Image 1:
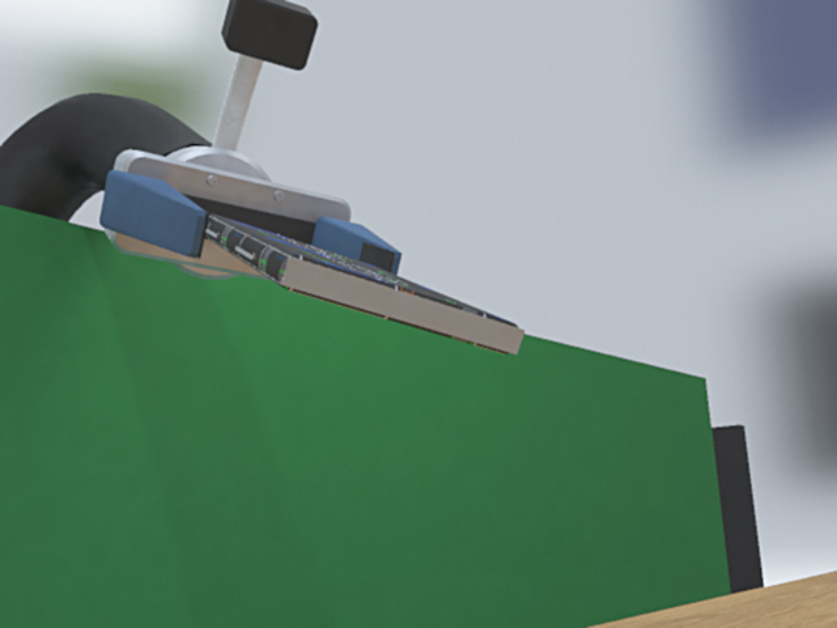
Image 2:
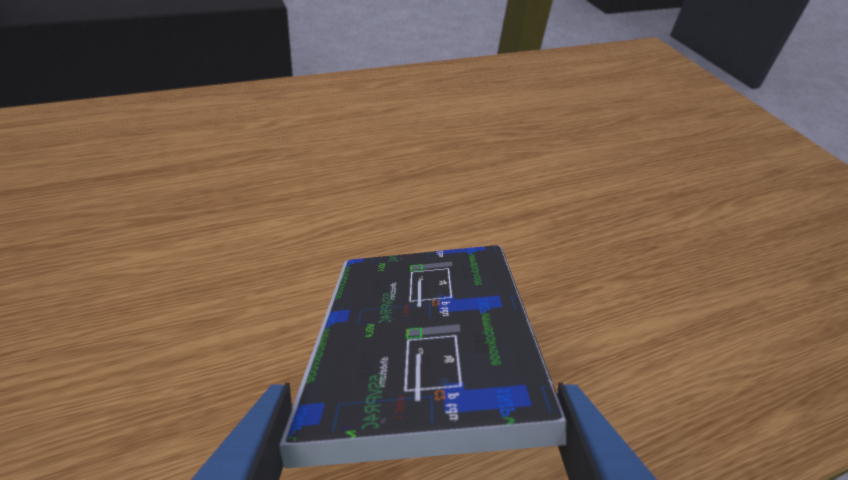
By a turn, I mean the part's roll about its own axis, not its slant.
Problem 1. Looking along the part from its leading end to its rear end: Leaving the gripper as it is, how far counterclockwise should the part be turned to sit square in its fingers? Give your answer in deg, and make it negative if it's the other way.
6
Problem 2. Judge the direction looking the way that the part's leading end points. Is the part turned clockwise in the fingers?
No
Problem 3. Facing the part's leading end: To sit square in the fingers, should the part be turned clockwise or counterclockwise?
Counterclockwise
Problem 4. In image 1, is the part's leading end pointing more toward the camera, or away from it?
Toward
